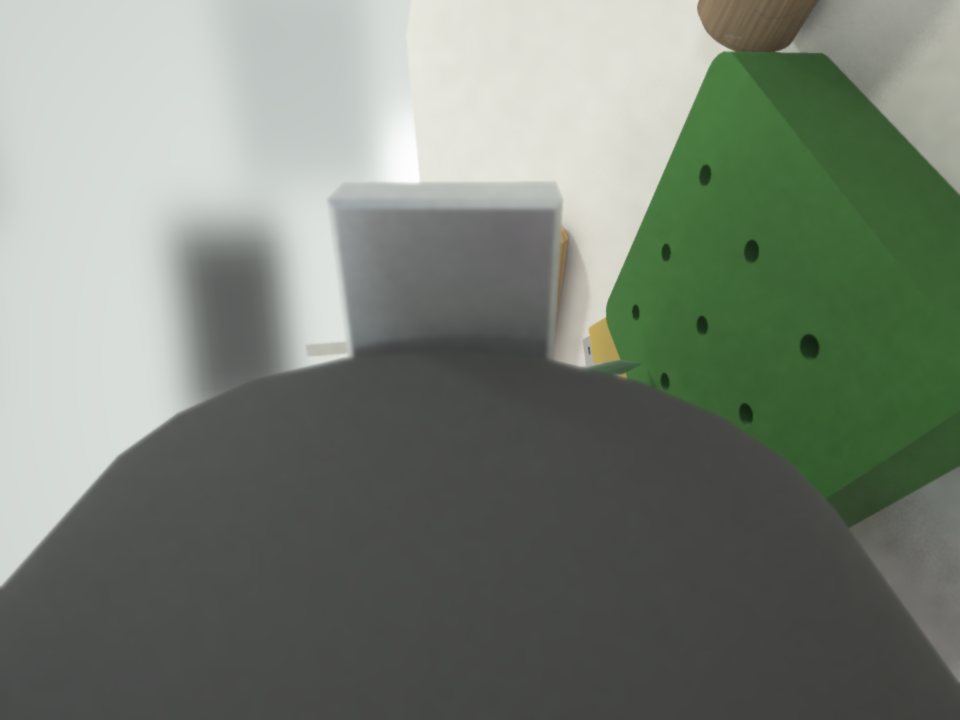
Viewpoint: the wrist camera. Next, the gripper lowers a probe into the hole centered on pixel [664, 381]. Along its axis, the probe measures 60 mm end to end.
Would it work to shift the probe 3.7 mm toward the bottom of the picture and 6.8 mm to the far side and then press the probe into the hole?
Not yet. That move goes the wrong way. Tilt the probe's tail end 4.2° toward the top of the picture and 3.8° to the far side, pivoting on its tip. Shift the probe 3.7 mm toward the bottom of the picture and 6.8 mm to the near side. Then guide it straight in.
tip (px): (640, 363)
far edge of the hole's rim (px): (660, 381)
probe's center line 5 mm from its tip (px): (616, 367)
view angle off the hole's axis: 61.8°
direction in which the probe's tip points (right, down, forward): [0.95, -0.15, 0.26]
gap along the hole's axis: 1.1 mm
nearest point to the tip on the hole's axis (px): (659, 382)
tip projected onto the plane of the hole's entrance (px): (645, 363)
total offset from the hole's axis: 7.7 mm
